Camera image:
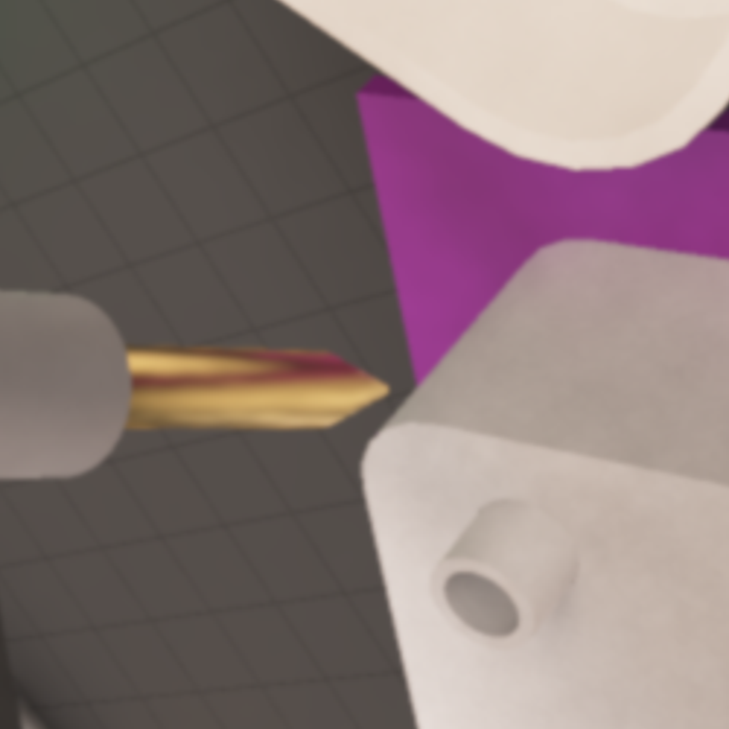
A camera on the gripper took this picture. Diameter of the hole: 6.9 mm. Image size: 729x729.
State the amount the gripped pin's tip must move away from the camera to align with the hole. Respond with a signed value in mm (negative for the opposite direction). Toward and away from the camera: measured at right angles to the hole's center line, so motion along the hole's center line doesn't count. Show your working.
Tip at (382, 389), hole at (481, 604)
Gap along the axis ≈ 4.1 mm
Pushed straight in, it lands at (408, 360)
Its miss has a component of 146.7 px nearer to the camera
Scale that way ≈ 8.11 px/mm
Offset = 146.7 / 8.11 = 18.1 mm
Answer: +18.1
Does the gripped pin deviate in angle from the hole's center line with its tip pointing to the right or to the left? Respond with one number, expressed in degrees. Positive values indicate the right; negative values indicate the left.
+23
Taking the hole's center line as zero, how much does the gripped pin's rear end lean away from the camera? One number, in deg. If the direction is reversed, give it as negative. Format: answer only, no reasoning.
-27
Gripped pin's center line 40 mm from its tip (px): (38, 385)
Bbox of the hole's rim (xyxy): [443, 571, 519, 637]
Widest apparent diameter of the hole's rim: 86 px
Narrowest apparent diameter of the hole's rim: 52 px
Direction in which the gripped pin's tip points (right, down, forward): [0.70, 0.06, 0.71]
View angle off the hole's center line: 51°
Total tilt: 35°
